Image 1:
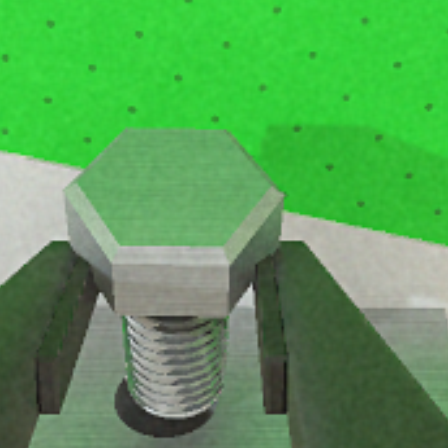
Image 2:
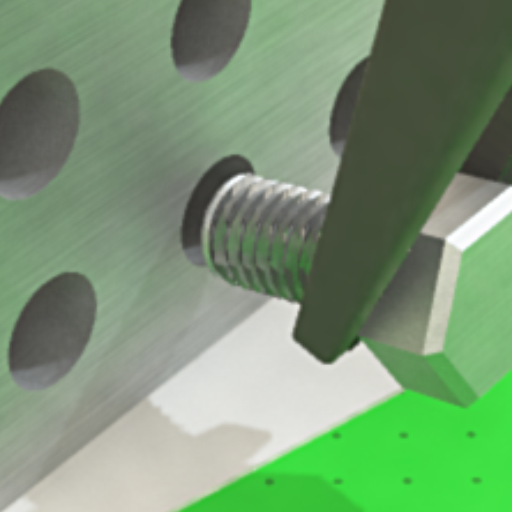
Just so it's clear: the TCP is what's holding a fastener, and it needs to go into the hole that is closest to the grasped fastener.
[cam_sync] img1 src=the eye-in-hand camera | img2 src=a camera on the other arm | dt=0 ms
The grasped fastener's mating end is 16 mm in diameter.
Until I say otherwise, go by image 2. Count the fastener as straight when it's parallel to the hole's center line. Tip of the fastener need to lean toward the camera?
Yes

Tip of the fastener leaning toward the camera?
No

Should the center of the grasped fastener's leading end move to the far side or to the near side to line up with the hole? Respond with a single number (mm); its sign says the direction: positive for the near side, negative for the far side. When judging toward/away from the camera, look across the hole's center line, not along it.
-1.3

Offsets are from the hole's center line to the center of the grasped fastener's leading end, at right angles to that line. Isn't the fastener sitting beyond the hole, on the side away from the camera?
No

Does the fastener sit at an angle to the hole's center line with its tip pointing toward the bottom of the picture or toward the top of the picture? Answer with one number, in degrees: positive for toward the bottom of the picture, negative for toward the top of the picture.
6
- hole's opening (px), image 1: (166, 398)
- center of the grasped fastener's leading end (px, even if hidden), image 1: (176, 379)
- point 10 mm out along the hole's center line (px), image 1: (164, 354)
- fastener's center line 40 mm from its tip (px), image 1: (174, 204)
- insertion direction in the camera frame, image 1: [-0.01, 0.79, 0.61]
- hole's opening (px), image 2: (219, 210)
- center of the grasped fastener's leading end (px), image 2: (236, 227)
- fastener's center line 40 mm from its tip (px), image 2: (474, 294)
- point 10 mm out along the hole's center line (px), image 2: (275, 235)
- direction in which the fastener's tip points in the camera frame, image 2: [-0.74, -0.22, 0.63]
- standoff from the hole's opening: 4.4 mm
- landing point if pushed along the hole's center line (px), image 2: (211, 216)
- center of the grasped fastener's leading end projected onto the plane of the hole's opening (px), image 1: (176, 398)
